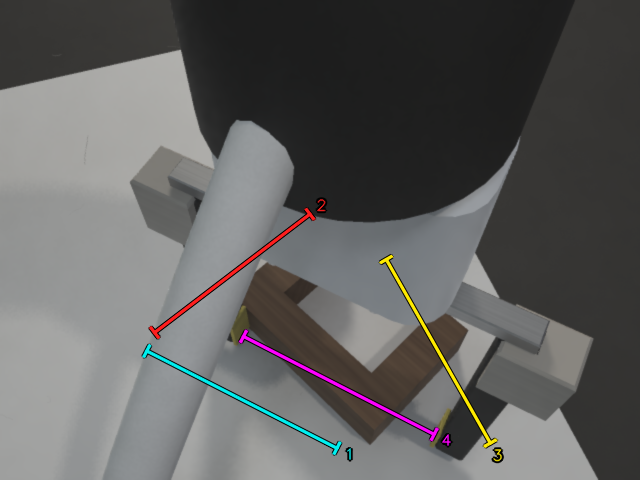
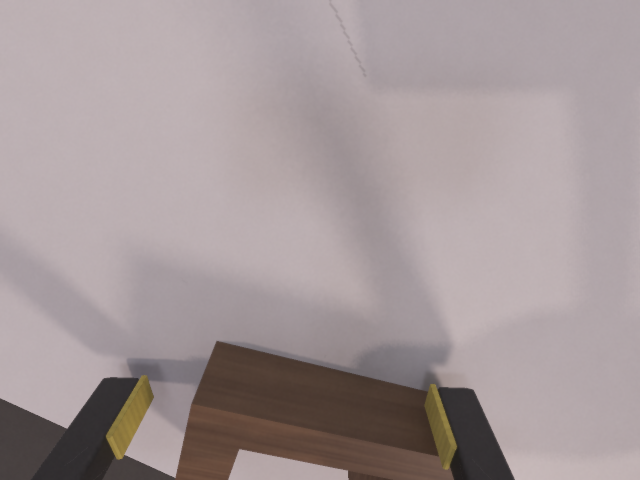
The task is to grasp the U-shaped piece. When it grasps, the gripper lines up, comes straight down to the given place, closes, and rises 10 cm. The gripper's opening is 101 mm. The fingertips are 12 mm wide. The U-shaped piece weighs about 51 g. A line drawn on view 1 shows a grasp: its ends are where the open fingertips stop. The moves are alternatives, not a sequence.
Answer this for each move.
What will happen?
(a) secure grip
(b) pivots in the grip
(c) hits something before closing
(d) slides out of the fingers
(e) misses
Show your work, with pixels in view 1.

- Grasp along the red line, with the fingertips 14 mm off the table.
Open fingertips: (154, 332) and (309, 214)
Way in: clear.
Between the pads: nothing. They close 4 mm to the side of it.
Answer: e

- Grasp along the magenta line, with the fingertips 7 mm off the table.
Open fingertips: (243, 336) and (434, 434)
Way in: clear.
The fingers overlap it by 18 mm from their tips.
They meet a corner or a slope.
That's too steep for friction to hold.
Answer: d
